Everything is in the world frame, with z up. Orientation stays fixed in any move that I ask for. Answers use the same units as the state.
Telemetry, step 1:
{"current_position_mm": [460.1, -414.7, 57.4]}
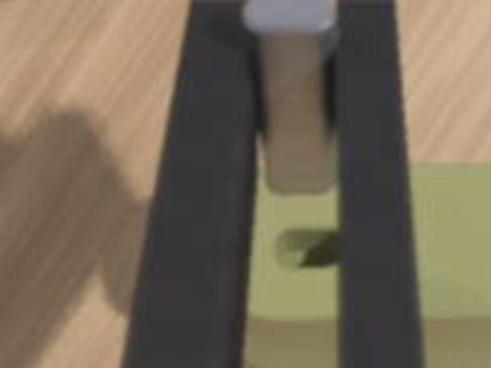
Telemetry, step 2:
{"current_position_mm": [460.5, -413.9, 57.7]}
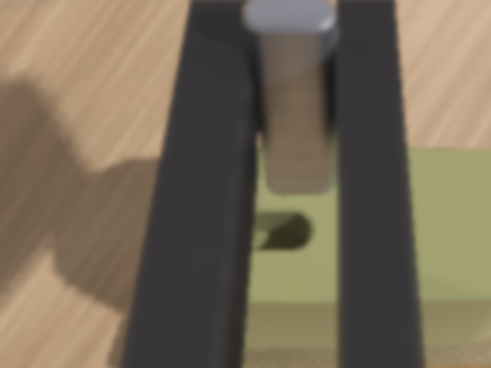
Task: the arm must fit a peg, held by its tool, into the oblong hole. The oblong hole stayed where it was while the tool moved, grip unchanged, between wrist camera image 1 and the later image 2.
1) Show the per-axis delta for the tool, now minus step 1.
[0.4, 0.8, 0.3]
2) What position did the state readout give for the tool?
[460.5, -413.9, 57.7]
